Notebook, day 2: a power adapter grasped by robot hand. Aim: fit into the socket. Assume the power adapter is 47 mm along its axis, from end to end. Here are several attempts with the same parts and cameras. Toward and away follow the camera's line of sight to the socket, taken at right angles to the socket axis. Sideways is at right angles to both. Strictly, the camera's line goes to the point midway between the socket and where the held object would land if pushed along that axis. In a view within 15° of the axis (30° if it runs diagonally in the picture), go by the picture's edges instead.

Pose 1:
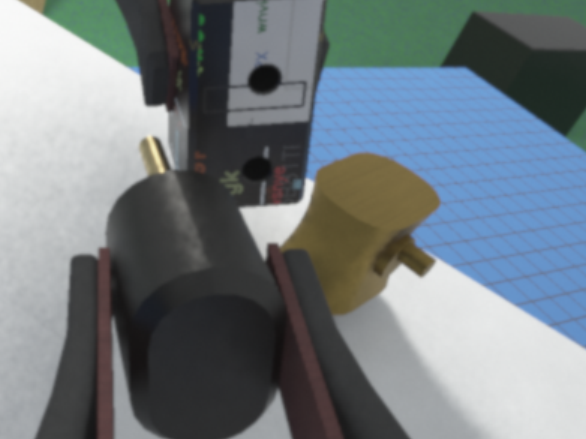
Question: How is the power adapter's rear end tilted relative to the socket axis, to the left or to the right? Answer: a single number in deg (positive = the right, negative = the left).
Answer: 3
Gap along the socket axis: 0 mm

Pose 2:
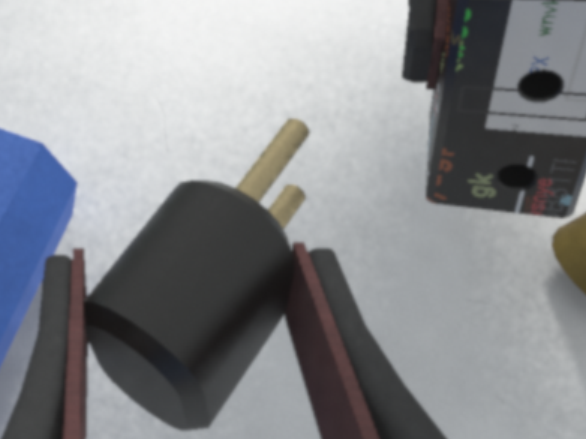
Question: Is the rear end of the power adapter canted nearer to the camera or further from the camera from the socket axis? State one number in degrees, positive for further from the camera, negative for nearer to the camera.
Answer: 11
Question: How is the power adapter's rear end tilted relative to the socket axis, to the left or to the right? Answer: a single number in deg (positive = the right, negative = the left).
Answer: -22
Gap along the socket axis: 8 mm

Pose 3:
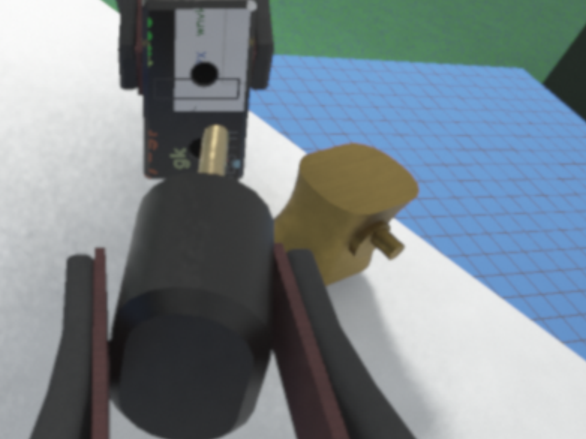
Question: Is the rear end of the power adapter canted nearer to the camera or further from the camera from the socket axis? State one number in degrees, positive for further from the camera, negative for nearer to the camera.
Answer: 3
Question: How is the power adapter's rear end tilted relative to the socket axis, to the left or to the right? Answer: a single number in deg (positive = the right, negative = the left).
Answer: -7
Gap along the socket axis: 28 mm

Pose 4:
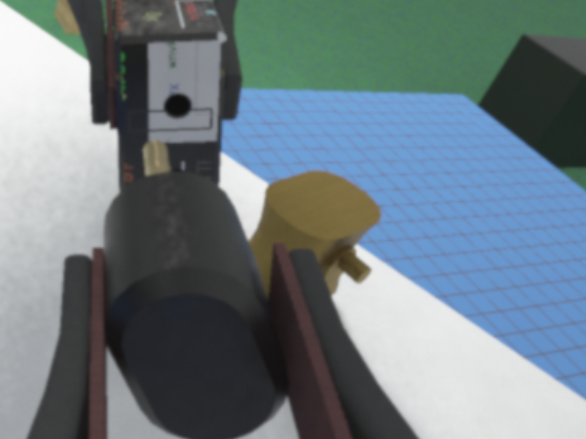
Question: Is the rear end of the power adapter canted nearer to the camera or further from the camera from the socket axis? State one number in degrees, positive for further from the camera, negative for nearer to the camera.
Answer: 0
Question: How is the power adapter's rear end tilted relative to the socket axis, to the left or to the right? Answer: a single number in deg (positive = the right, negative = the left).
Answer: 0
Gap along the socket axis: 26 mm

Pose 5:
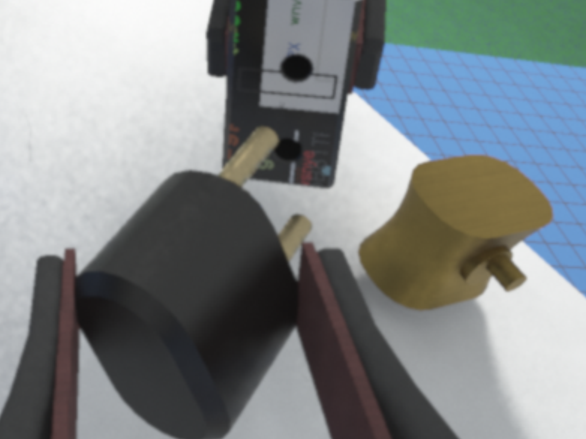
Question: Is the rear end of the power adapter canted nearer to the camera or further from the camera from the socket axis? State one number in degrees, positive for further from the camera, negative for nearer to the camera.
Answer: 7
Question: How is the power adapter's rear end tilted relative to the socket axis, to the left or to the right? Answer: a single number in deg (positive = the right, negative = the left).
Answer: -21
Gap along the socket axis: 19 mm

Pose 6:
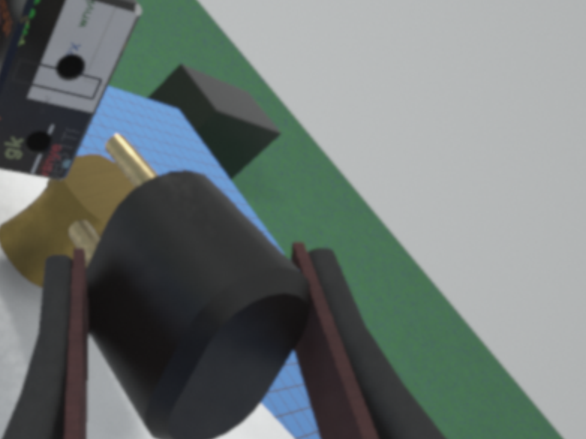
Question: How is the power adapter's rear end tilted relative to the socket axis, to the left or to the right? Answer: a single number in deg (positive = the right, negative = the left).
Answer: 11
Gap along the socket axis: 24 mm

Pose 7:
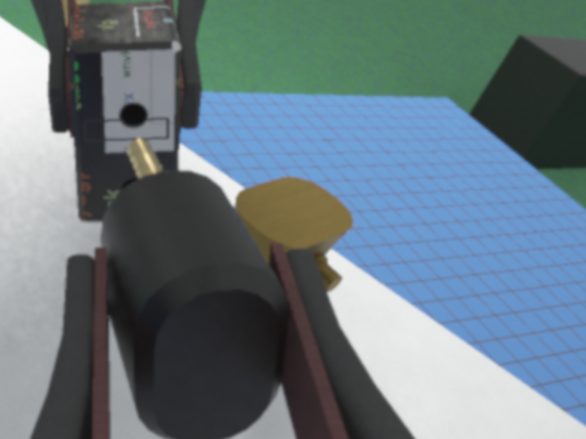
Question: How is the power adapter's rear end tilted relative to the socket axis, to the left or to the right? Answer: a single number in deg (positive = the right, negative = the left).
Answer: 10
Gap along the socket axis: 23 mm

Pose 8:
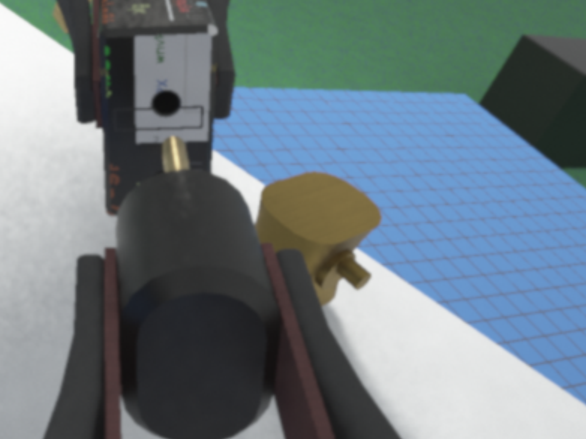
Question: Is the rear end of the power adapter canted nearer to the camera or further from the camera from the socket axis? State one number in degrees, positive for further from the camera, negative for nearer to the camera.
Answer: 0
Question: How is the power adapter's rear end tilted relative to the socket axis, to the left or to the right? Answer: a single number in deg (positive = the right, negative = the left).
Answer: 0
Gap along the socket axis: 17 mm
